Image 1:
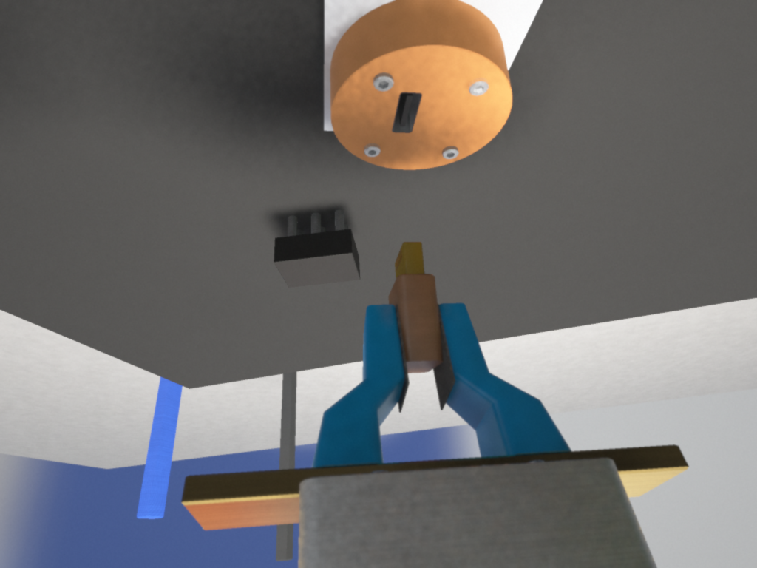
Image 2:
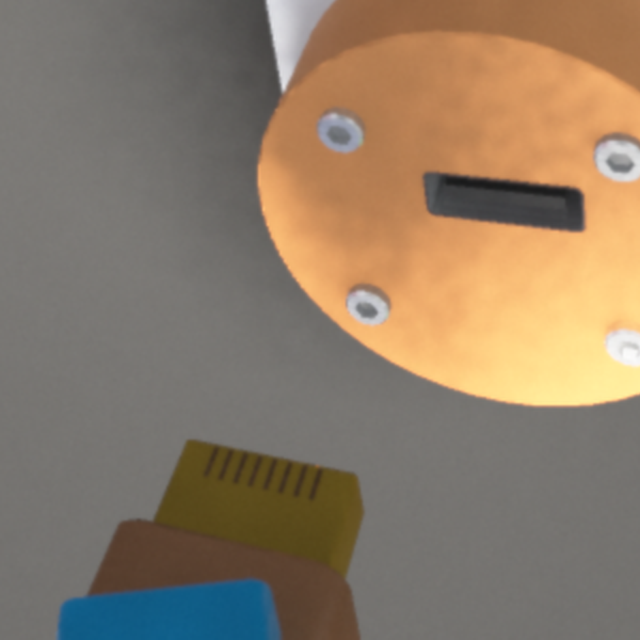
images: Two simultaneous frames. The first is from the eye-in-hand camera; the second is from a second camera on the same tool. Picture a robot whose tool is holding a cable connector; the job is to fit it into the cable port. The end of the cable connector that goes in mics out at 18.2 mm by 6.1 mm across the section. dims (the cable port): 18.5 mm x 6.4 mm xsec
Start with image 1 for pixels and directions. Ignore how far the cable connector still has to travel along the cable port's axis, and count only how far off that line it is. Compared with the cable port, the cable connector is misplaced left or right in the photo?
Left
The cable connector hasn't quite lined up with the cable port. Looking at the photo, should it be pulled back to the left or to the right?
It should be pulled back to the right.
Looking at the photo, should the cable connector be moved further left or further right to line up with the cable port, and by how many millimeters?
Further right, 3.0 mm
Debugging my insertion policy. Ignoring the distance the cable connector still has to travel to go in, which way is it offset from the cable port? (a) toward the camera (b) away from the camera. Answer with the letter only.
b
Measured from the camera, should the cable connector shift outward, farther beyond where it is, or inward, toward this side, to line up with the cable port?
Inward
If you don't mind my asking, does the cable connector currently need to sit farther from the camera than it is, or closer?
closer
